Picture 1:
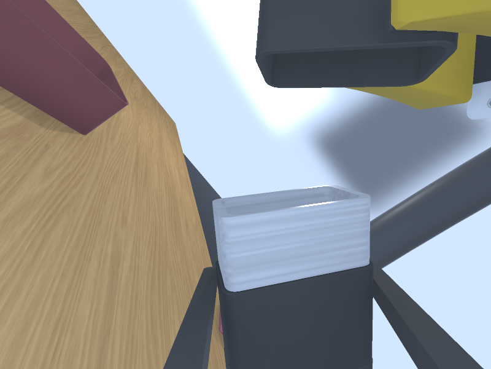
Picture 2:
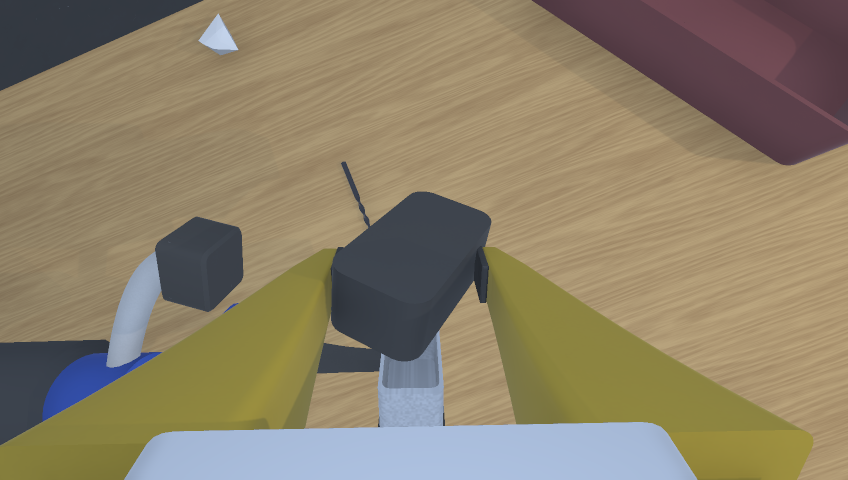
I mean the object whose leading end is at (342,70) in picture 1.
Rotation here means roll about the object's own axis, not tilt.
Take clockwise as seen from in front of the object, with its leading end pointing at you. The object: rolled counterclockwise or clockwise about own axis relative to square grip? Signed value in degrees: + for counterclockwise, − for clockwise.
29
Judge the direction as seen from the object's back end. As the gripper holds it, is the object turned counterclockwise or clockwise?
clockwise
